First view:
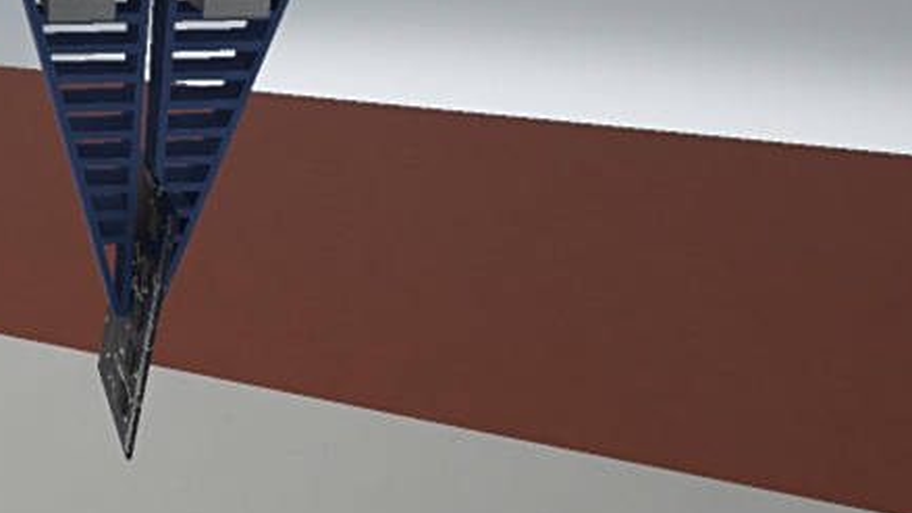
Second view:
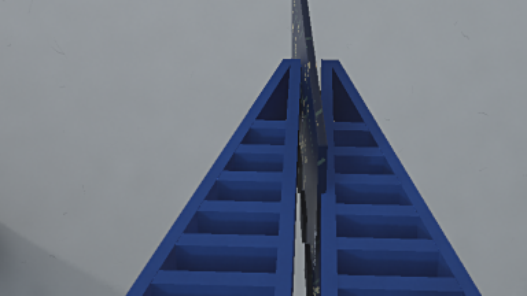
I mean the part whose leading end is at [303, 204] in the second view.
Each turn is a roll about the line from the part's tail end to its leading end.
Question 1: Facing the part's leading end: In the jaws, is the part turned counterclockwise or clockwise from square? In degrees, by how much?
5 degrees clockwise
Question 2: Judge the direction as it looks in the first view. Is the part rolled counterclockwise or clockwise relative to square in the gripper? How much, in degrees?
5 degrees clockwise
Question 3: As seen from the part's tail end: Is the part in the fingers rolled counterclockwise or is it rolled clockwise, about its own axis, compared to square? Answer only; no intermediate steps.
Counterclockwise
